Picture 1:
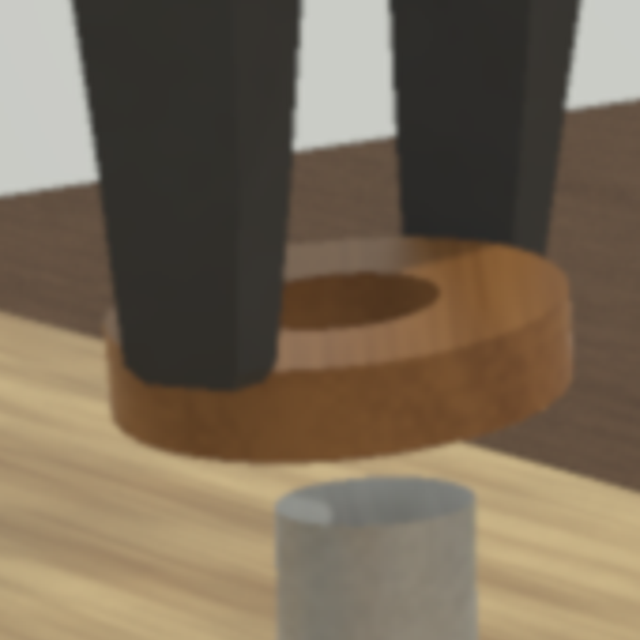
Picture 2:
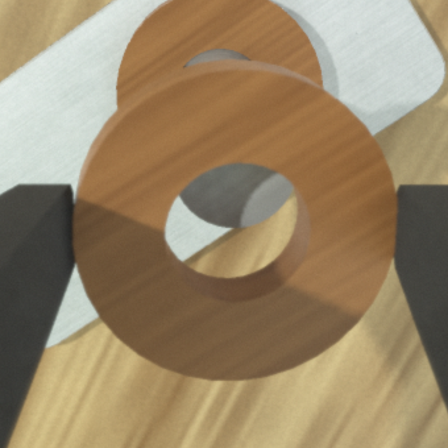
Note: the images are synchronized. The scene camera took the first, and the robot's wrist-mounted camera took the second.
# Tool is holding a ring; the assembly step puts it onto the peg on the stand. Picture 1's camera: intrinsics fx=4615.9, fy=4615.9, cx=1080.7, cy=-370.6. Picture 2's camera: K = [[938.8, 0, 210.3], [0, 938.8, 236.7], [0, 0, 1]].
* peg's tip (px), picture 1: (375, 500)
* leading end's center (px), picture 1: (343, 392)
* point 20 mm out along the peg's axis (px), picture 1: (370, 269)
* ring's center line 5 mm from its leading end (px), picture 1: (340, 335)
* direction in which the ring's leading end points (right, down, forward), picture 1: [0.04, 0.99, 0.14]
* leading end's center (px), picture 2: (229, 213)
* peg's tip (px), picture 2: (234, 168)
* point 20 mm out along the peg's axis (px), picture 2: (243, 213)
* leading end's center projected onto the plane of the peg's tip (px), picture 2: (226, 194)
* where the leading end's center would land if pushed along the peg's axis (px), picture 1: (345, 494)

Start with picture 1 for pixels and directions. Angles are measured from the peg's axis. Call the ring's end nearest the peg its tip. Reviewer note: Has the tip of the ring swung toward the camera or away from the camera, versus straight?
The tip has swung 4.1° away from the camera.

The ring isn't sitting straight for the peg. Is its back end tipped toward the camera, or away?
Toward

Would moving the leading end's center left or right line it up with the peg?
right

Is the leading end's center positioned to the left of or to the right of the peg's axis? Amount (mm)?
2.5 mm left

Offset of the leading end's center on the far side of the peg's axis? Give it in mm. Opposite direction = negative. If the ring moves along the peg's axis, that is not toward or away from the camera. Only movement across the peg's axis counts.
2.8

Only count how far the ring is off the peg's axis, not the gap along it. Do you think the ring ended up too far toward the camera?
No

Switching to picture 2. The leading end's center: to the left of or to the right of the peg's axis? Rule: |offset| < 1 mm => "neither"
left
